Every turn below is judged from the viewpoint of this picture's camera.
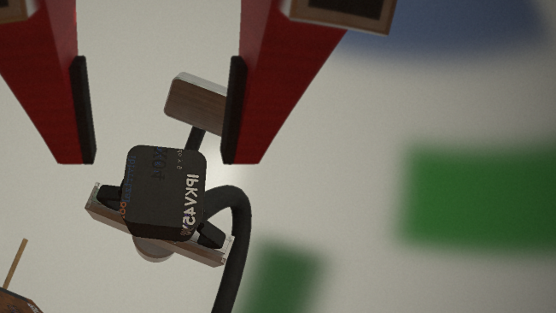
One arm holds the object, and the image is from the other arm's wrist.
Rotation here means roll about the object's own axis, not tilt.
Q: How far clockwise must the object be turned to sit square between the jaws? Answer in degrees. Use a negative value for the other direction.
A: +16
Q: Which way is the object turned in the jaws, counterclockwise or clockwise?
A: counterclockwise
